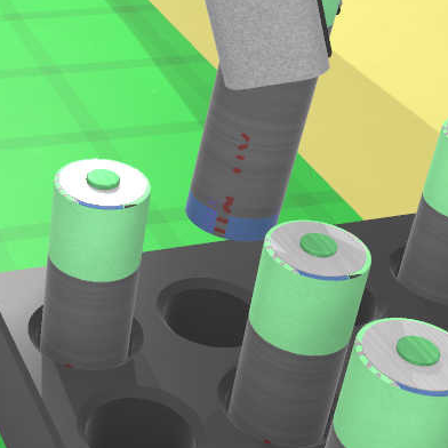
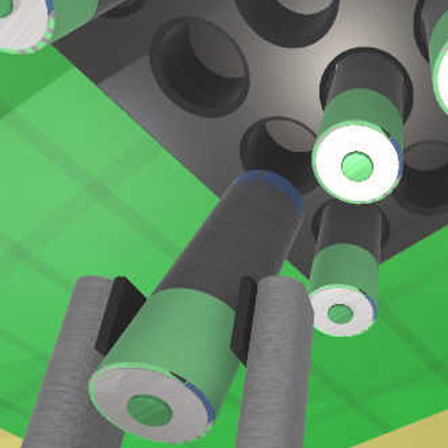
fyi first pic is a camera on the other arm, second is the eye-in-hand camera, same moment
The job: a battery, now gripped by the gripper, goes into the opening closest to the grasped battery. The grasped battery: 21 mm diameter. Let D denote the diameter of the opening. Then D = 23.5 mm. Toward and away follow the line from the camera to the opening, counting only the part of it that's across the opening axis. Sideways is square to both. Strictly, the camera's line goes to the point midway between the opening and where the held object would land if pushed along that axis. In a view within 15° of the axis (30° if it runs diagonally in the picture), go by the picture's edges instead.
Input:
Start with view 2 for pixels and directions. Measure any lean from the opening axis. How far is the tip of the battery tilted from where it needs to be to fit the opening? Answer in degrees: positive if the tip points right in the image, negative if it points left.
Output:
+5°
